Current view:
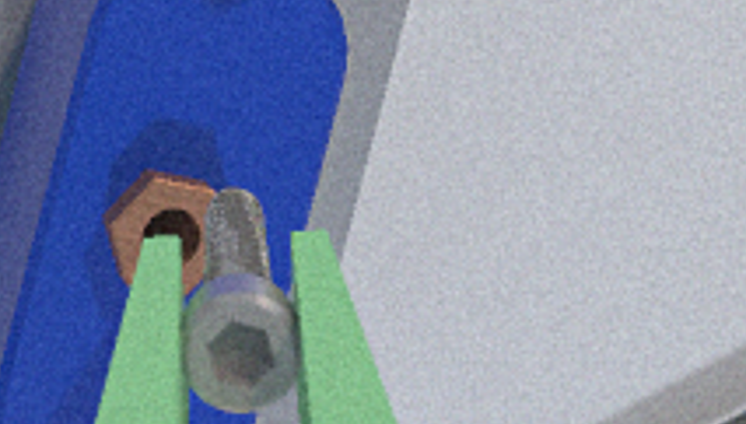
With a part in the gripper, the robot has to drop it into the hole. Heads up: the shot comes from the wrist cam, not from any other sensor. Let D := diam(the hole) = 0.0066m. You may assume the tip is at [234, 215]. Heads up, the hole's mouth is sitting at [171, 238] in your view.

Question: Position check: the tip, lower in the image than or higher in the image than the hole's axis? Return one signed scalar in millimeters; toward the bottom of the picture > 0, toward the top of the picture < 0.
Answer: -5
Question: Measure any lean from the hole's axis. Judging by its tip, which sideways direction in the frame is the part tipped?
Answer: Right
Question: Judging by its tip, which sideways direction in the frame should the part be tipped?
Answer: Left
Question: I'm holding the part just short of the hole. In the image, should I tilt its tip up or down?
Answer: Up
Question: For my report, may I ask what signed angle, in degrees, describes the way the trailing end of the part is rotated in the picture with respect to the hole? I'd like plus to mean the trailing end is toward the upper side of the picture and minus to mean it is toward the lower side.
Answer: +2°
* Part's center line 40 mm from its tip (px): [239, 333]
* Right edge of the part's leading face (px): [262, 215]
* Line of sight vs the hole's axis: 22°
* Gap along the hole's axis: 10 mm
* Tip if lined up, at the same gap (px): [195, 265]
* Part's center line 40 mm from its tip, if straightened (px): [377, 348]
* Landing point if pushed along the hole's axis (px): [208, 190]
